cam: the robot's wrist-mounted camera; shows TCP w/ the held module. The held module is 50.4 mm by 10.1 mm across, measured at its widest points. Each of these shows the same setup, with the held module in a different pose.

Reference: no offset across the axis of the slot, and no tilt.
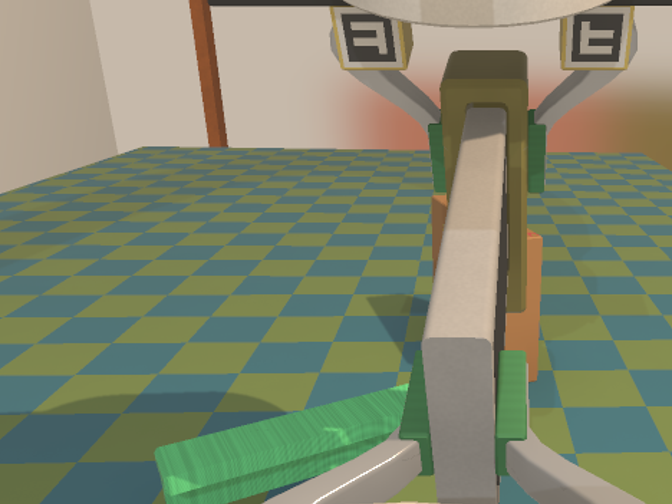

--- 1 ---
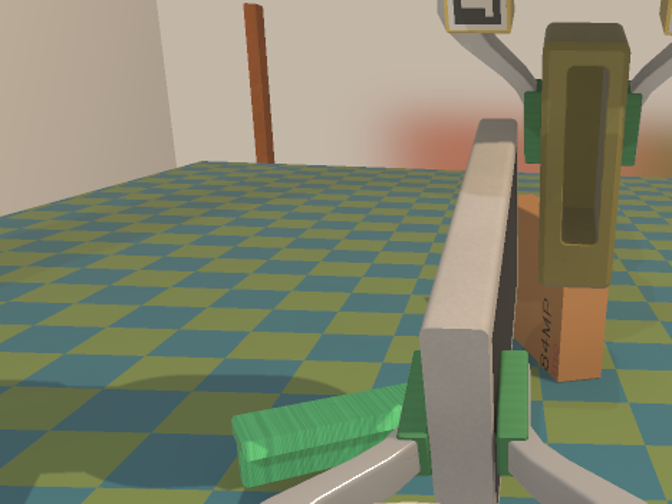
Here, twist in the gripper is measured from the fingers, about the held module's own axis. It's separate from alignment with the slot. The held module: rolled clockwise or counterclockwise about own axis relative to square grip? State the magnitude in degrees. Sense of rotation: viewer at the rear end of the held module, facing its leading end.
0°

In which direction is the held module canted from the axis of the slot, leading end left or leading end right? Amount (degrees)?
1° left

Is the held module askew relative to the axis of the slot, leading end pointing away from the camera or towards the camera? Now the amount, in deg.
0°

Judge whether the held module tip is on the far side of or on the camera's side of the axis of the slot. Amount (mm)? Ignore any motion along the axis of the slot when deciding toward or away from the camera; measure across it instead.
12.1 mm to the far side

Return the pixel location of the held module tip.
(499, 209)

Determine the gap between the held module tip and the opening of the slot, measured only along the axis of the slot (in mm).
9.2

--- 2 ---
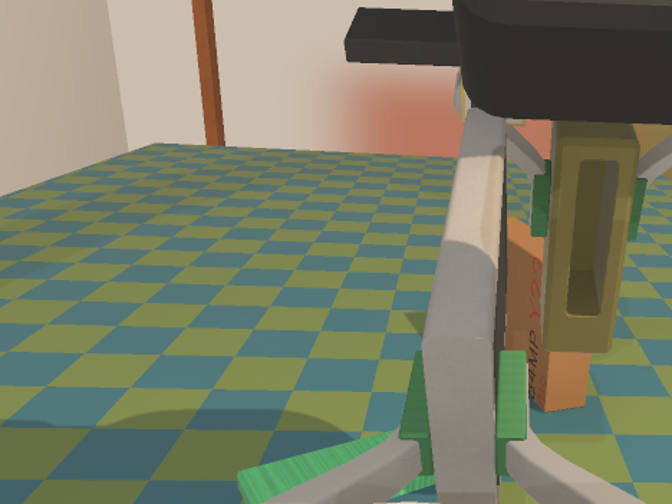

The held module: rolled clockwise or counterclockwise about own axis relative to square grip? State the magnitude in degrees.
0°

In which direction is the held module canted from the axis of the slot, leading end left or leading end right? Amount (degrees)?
0°

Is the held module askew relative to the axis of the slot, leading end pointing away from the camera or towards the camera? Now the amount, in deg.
0°

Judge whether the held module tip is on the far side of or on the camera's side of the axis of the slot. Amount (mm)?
16.8 mm to the camera's side

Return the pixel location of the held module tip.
(488, 199)

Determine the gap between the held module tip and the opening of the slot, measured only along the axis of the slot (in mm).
2.1

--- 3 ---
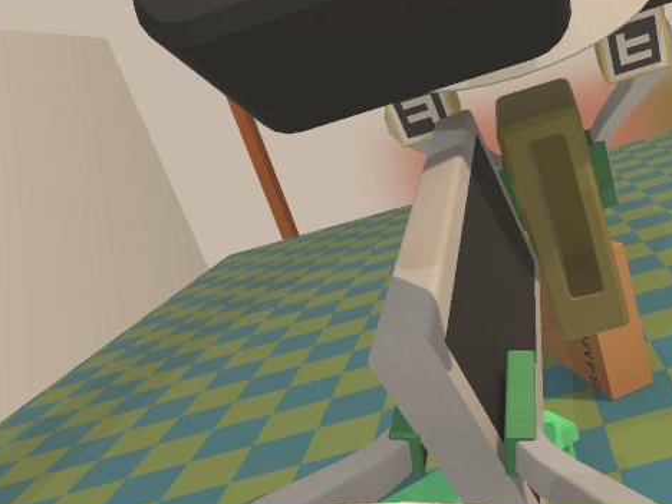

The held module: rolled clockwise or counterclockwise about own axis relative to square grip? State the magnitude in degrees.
22° counterclockwise

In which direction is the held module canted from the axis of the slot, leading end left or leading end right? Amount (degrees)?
3° right

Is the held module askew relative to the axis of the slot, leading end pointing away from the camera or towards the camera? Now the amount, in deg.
1° towards

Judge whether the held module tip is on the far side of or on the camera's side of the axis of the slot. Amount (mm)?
10.3 mm to the camera's side

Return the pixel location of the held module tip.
(490, 199)

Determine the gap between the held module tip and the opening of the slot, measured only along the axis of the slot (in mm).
0.5

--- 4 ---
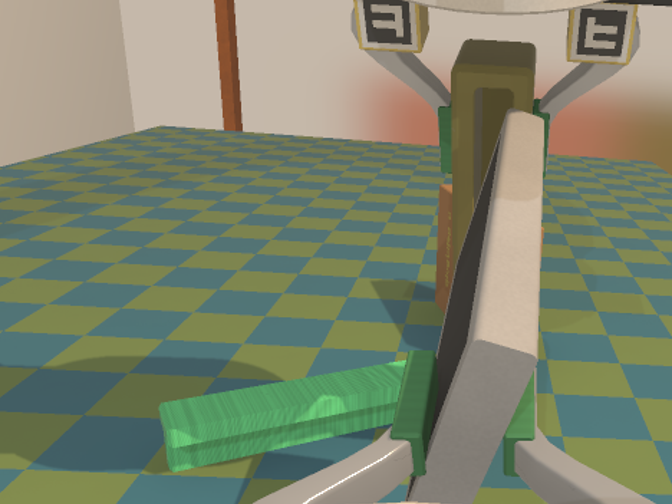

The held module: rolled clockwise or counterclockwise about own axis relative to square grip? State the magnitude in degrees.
19° clockwise

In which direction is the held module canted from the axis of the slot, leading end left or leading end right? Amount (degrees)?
0°

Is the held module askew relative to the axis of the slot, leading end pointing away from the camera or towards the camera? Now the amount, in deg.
0°

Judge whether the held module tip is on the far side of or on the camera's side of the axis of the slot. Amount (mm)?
0.9 mm to the camera's side

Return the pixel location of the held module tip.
(497, 198)

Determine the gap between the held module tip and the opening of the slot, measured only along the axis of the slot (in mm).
15.6

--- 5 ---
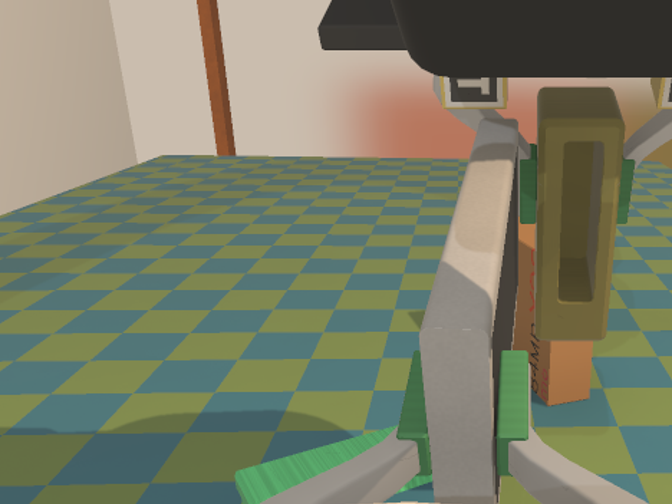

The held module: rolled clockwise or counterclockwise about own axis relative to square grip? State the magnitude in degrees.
0°

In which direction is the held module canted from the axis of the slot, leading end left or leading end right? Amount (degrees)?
2° right

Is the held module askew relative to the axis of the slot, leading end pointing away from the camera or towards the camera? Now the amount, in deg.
2° away

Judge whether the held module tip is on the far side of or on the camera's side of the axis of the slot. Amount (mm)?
8.0 mm to the camera's side

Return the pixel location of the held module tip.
(500, 209)

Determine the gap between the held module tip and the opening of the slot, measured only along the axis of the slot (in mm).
1.6

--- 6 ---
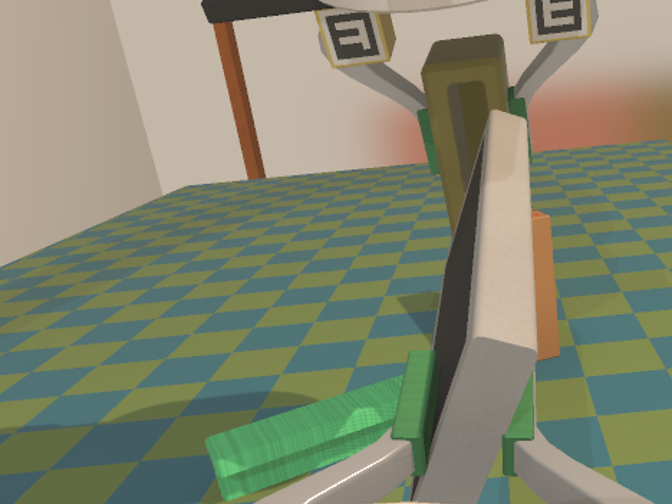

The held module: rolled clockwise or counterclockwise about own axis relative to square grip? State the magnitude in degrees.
17° clockwise

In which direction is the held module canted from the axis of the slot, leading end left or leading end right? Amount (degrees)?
1° left

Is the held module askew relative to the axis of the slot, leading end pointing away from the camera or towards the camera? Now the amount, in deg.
0°

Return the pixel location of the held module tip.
(483, 200)

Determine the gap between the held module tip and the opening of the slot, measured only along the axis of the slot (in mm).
21.6

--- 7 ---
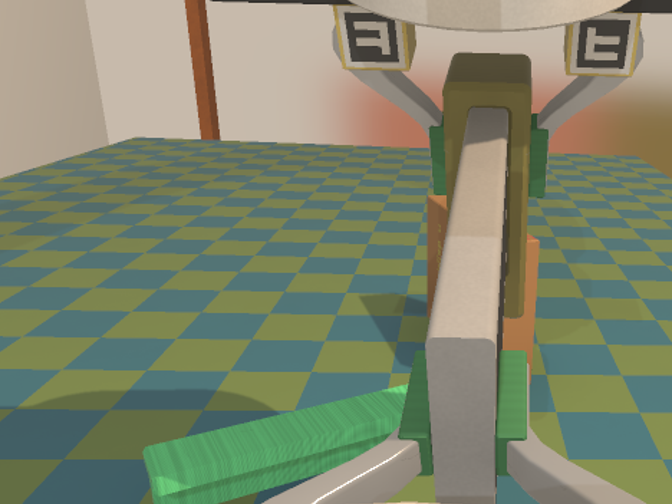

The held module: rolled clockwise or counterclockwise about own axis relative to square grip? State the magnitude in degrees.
1° clockwise

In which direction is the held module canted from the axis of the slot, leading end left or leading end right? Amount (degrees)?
0°

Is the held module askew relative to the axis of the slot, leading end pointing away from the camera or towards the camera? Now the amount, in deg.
0°

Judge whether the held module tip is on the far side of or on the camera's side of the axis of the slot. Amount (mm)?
0.1 mm to the camera's side

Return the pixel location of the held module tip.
(488, 199)

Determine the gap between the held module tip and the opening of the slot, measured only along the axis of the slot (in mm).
0.2
